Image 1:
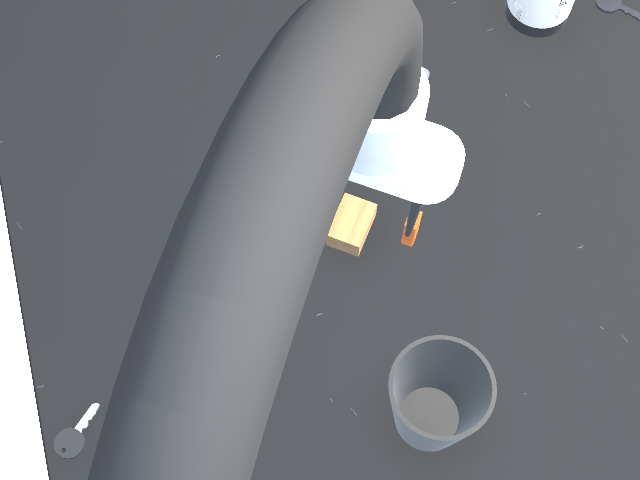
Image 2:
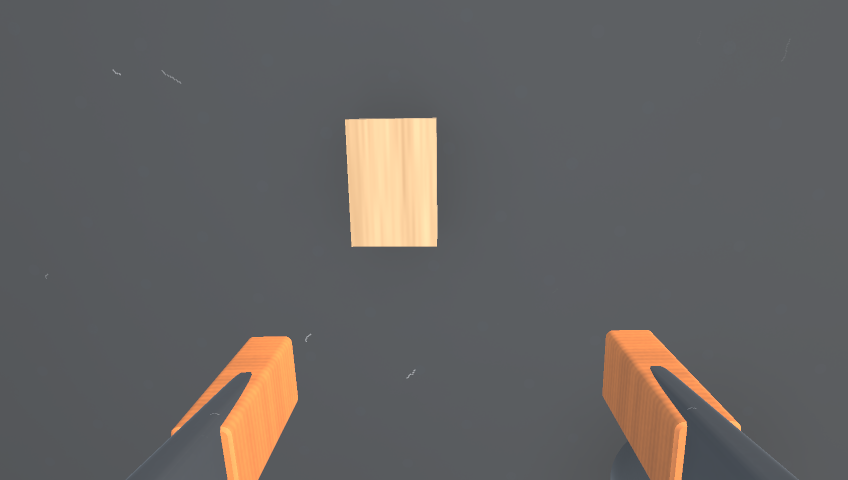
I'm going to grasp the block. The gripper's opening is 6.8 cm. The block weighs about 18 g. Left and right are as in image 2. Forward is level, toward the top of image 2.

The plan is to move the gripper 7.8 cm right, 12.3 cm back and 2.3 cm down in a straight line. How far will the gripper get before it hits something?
About 7.8 cm
